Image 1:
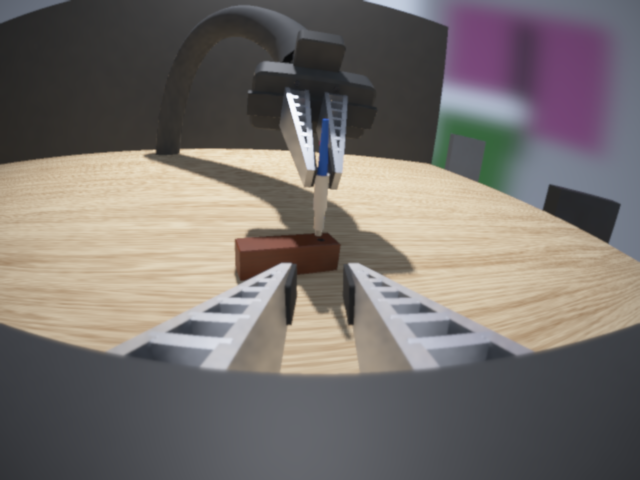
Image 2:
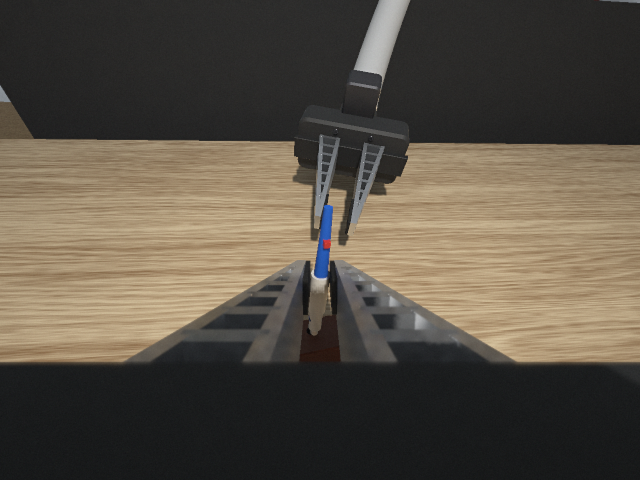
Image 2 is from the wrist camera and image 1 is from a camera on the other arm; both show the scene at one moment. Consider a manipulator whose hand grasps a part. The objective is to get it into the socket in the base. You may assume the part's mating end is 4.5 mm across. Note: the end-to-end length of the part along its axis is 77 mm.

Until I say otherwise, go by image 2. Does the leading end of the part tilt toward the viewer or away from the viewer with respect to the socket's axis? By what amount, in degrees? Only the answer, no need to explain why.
toward, 5.2°

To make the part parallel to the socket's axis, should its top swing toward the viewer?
yes

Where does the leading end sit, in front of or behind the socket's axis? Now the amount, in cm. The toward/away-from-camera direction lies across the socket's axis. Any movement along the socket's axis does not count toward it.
in front, 0.3 cm

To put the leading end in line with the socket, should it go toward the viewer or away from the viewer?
away

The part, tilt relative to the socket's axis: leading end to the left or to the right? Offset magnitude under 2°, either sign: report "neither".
left

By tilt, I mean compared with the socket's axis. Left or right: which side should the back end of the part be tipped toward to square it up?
Left

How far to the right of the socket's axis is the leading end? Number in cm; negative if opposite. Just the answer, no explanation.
+0.2

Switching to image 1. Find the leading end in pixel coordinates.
[318, 234]

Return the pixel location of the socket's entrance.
[320, 239]

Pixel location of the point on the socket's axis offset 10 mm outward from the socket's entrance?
[322, 226]

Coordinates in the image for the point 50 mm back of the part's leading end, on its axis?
[322, 162]

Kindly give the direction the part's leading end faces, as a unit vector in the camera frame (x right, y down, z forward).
[-0.06, 0.88, 0.48]

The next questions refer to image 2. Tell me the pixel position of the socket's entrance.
[311, 330]

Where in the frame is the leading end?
[314, 332]

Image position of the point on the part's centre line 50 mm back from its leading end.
[322, 261]

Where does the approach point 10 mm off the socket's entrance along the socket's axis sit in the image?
[311, 320]

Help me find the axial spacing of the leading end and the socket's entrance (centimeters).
0.3 cm

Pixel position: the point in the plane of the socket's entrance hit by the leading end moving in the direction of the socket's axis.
[314, 334]

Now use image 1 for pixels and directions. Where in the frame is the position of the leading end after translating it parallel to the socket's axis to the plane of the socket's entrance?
[317, 238]
